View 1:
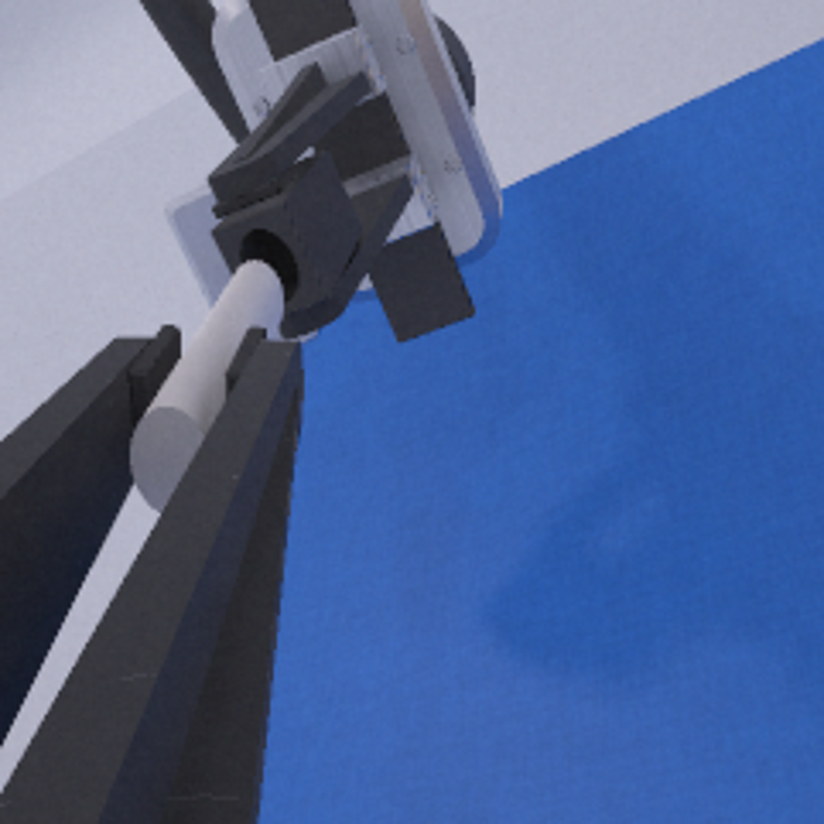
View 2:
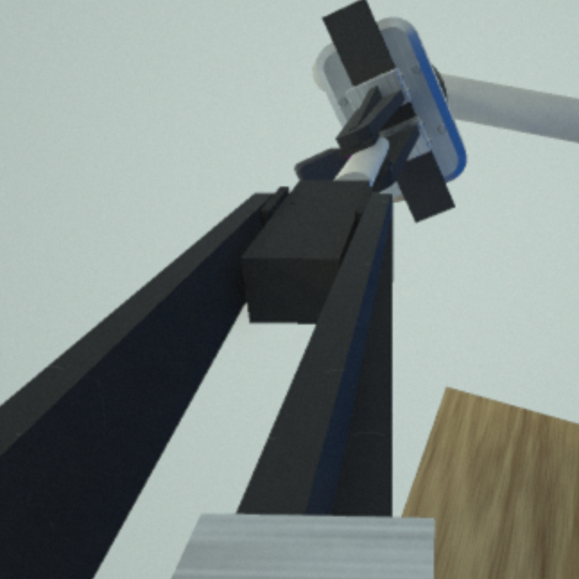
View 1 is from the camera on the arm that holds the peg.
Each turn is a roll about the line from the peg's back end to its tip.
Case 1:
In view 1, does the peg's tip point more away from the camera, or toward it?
away
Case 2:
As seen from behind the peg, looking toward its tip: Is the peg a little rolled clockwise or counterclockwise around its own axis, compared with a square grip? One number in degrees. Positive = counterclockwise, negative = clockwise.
0
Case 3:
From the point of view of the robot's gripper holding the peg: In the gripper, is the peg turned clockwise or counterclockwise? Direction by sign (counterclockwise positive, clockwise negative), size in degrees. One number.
0
